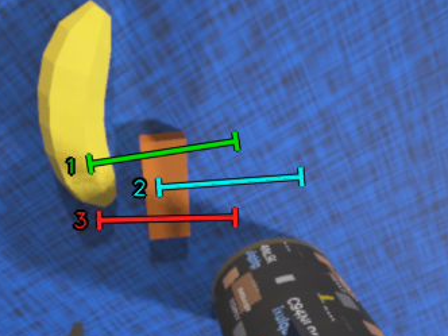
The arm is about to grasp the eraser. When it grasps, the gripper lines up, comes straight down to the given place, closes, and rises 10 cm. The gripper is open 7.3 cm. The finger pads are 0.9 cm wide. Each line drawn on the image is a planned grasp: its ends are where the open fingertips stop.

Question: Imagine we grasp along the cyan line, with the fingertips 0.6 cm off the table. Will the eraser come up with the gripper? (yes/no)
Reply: no
